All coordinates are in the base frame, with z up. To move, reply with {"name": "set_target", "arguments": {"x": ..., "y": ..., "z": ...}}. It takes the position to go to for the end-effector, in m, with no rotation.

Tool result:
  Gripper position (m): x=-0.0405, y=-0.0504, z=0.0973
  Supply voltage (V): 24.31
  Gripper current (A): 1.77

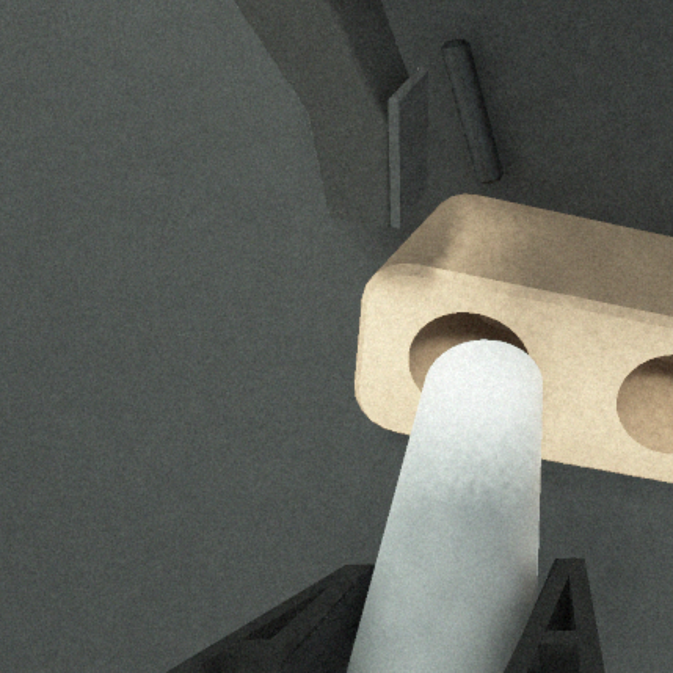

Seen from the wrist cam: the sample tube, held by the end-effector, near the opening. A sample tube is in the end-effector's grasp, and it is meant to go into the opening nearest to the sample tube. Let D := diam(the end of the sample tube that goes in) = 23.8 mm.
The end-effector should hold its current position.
{"name": "set_target", "arguments": {"x": -0.0405, "y": -0.0504, "z": 0.0973}}

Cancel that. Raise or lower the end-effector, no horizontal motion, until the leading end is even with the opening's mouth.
{"name": "set_target", "arguments": {"x": -0.0405, "y": -0.0504, "z": 0.0940}}
